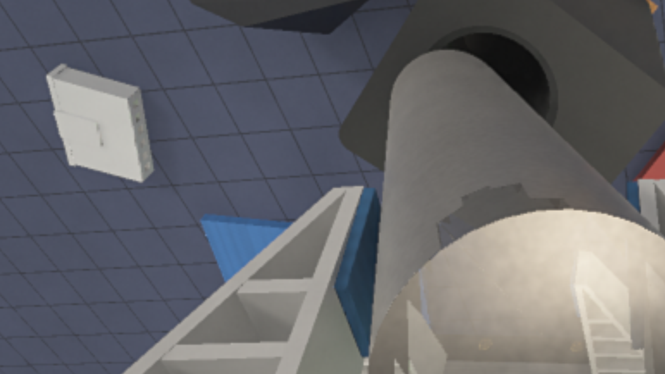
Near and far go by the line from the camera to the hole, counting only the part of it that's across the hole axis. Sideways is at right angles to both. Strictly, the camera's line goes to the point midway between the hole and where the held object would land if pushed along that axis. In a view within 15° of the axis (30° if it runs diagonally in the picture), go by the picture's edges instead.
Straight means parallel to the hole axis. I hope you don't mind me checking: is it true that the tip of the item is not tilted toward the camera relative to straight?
Yes
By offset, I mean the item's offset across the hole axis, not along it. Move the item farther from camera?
No
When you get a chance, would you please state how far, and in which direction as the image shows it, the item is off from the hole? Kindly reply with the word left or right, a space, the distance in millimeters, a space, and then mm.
left 7 mm
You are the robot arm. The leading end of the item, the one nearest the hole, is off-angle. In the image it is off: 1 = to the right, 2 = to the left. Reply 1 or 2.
2
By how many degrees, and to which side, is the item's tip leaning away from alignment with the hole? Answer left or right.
7 degrees, left
